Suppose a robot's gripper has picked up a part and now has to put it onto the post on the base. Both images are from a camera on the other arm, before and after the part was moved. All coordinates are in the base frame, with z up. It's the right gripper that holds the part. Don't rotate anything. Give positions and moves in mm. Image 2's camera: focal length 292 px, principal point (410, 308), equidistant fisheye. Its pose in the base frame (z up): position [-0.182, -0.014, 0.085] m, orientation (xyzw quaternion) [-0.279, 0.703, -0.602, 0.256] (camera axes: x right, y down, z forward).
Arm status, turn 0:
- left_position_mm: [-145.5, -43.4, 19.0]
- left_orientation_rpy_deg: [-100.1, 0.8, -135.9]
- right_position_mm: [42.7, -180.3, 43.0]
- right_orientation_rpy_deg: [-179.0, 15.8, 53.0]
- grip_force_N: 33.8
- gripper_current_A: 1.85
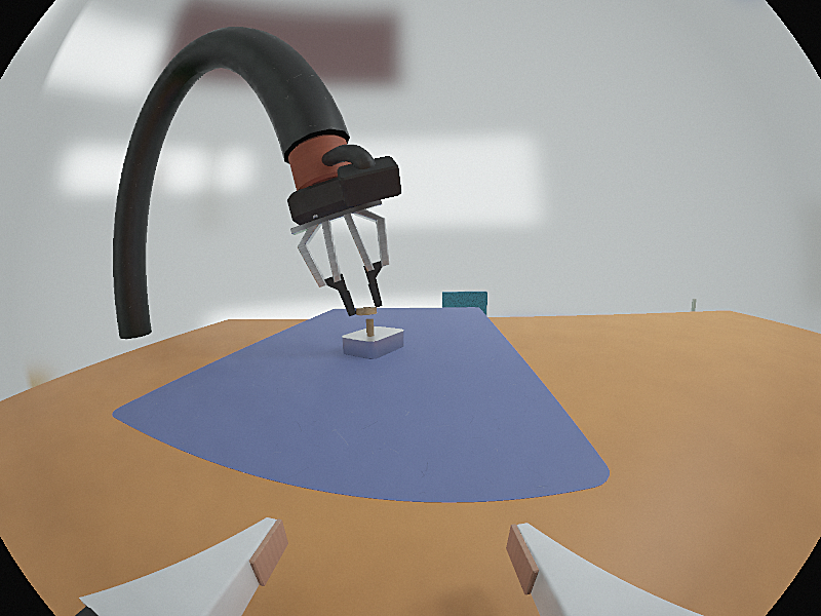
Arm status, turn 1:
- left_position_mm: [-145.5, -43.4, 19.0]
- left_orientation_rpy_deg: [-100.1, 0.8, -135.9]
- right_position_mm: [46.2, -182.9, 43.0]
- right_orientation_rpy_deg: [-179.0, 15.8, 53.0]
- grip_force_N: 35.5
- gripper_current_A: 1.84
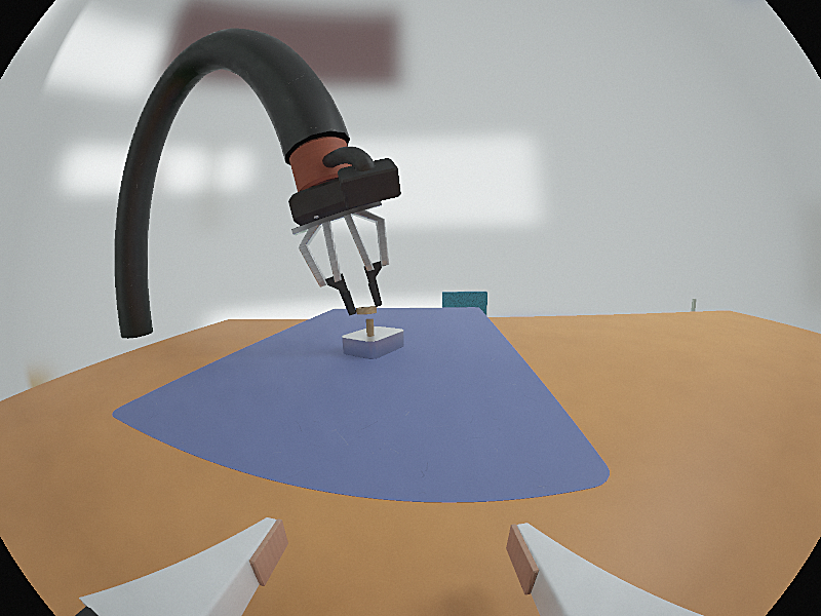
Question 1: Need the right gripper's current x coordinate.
46.2
